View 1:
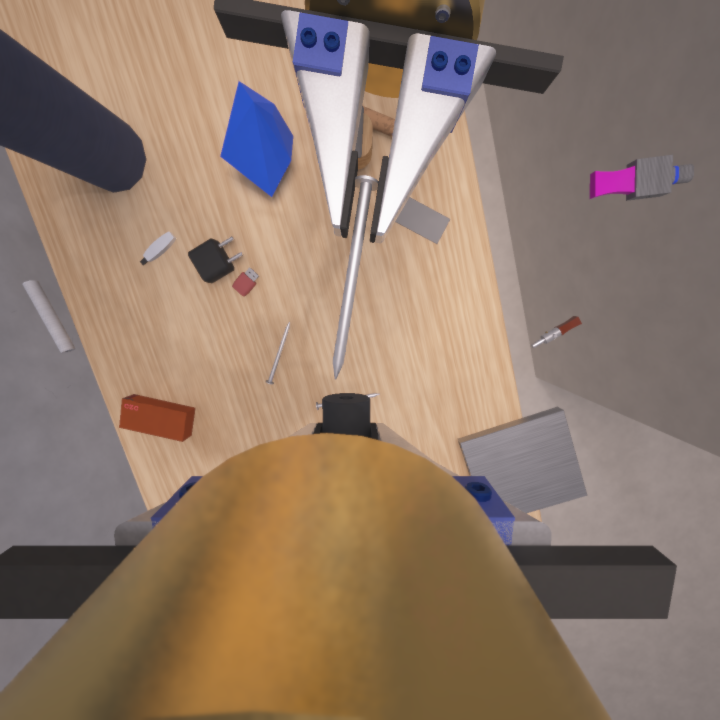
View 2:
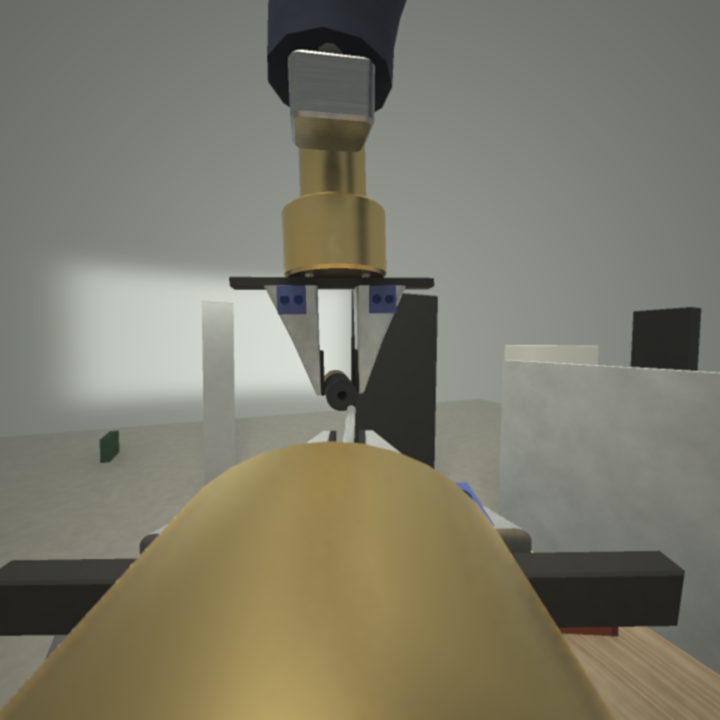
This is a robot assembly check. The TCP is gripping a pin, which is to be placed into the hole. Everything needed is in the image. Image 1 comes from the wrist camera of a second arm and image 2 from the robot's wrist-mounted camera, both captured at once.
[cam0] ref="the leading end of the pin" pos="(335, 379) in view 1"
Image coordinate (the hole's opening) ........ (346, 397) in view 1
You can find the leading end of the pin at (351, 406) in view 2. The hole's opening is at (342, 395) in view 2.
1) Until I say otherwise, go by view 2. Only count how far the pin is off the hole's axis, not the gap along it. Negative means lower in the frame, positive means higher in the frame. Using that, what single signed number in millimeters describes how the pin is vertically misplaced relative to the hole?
-4.8 mm

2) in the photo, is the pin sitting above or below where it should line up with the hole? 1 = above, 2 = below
2

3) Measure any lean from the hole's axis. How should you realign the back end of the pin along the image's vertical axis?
Tilt it up

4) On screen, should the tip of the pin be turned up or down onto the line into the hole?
down

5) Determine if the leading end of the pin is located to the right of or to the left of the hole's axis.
right

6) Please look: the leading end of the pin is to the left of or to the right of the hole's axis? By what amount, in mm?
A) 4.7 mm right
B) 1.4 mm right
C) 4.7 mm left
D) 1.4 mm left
A
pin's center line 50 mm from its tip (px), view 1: (355, 256)
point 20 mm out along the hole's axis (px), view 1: (346, 347)
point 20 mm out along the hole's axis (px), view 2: (346, 403)
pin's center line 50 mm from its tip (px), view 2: (348, 438)
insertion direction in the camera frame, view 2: [-0.16, -0.11, 0.98]
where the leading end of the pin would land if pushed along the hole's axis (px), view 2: (350, 403)
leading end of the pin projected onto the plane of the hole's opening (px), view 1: (335, 395)
